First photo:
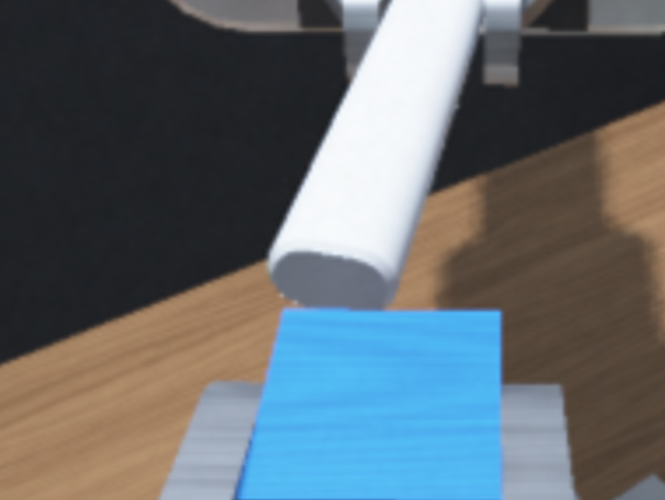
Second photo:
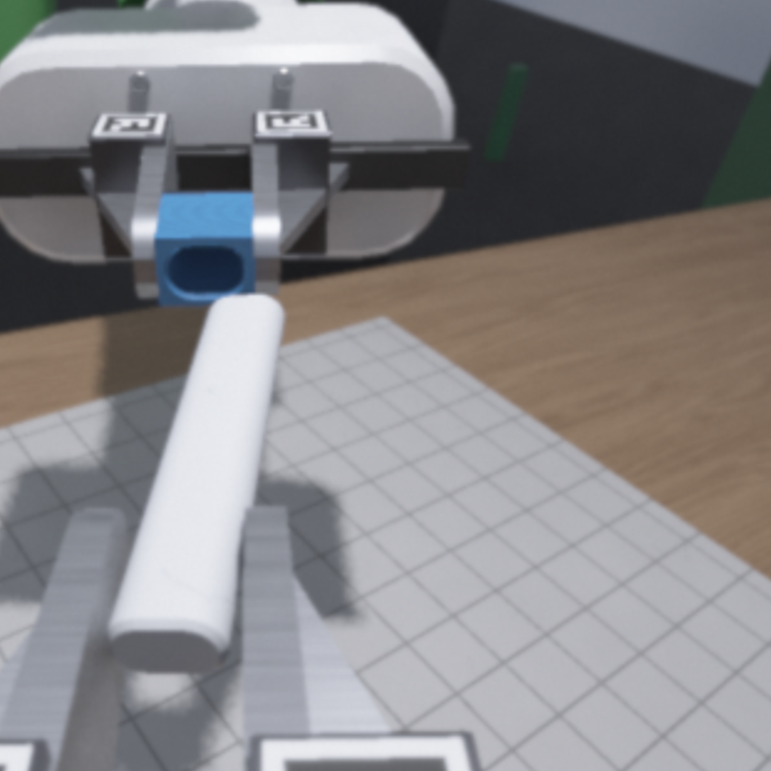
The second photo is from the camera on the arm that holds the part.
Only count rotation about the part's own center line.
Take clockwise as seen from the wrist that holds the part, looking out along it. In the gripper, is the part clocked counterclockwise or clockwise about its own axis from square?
counterclockwise
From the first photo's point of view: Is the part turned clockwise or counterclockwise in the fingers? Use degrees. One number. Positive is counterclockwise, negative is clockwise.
-6.5
